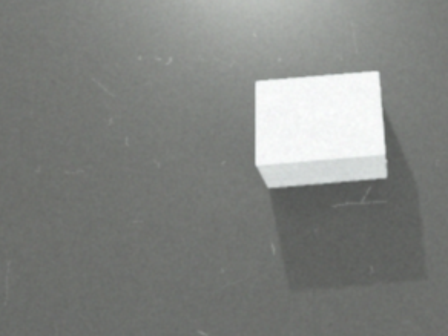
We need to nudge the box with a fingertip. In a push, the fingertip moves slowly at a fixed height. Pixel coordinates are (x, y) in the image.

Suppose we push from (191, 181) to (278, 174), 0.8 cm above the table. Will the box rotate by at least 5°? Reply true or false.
true
